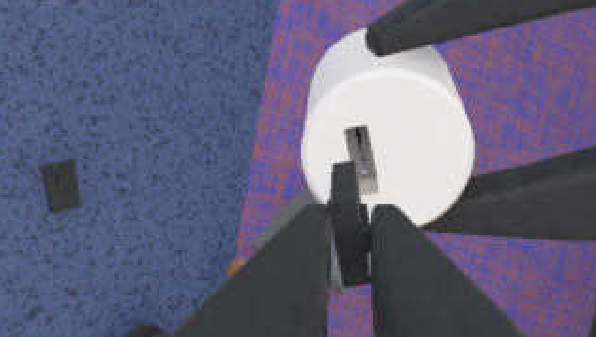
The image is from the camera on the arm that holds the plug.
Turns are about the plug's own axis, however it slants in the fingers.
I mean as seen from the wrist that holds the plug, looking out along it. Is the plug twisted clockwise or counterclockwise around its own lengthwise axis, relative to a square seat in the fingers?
Counterclockwise
